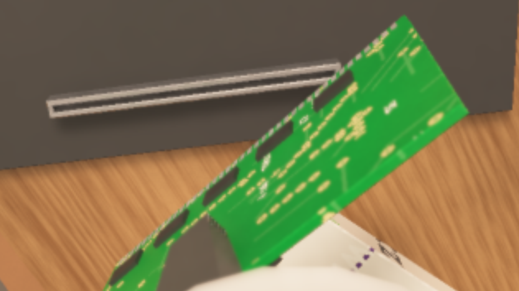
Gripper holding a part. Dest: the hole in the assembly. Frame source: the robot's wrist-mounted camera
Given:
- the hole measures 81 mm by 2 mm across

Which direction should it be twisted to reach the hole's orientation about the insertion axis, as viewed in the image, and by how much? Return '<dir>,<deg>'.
clockwise,37.4

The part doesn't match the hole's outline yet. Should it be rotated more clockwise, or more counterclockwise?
It should be rotated more clockwise.

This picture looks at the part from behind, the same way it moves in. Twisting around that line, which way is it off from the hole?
Counterclockwise.

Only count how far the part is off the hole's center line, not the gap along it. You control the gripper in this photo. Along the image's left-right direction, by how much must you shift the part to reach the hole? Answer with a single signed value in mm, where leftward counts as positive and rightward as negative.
+14 mm

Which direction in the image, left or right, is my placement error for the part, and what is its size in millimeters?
Right, 14 mm

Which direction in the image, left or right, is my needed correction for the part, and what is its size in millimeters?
Left, 14 mm

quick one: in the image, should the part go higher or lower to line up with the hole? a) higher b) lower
b

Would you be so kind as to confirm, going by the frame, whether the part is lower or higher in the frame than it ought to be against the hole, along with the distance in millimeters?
Higher, 2 mm

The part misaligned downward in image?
No

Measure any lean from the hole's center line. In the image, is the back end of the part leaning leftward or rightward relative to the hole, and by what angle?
Leftward, 6.4°

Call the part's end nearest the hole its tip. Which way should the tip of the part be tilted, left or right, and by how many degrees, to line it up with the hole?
Left, 6.4 degrees
